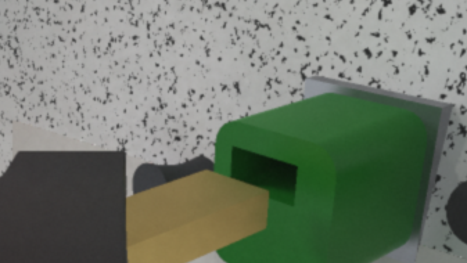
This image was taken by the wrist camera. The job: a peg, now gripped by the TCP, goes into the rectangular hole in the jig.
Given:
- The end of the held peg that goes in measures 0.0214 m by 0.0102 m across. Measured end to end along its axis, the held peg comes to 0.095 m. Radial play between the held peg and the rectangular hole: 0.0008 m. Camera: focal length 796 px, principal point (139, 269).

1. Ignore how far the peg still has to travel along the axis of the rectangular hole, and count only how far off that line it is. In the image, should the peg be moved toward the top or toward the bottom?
Top
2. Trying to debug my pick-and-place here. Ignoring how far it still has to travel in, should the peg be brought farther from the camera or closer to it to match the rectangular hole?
Farther
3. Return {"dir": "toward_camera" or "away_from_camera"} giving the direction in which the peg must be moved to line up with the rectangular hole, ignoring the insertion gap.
{"dir": "away_from_camera"}
